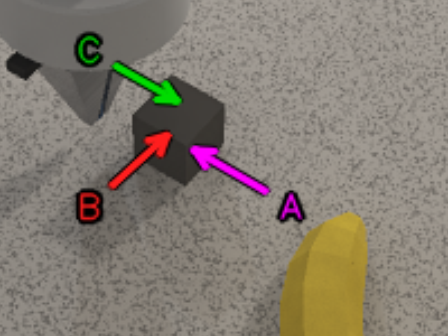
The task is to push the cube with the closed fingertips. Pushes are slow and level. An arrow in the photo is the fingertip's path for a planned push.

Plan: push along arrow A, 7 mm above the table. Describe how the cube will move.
It slides along with almost no turn.
